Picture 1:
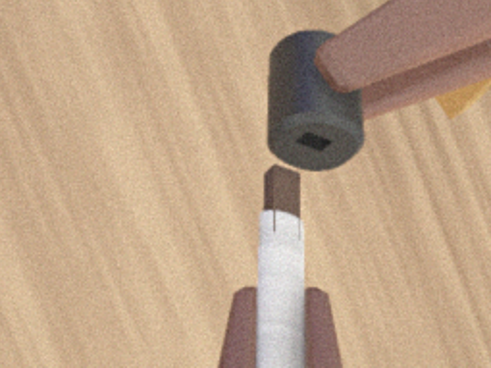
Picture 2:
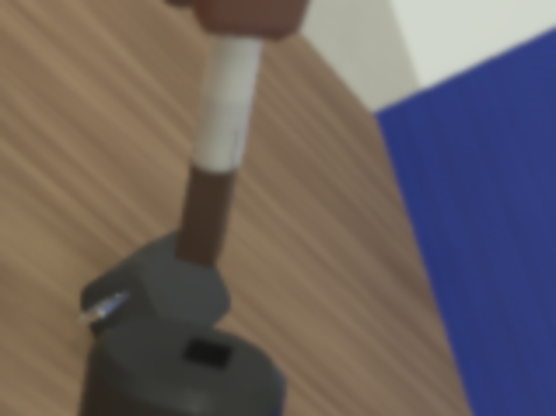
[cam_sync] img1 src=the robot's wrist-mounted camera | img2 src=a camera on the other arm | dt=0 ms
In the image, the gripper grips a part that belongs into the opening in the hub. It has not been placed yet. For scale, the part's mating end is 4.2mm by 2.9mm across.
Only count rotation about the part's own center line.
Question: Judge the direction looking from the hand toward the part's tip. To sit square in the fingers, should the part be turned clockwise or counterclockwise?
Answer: counterclockwise

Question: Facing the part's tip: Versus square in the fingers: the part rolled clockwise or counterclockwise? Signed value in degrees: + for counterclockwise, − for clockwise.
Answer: +31

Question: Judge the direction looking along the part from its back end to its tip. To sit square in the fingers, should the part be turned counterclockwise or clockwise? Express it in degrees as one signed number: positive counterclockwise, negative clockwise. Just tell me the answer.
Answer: +31
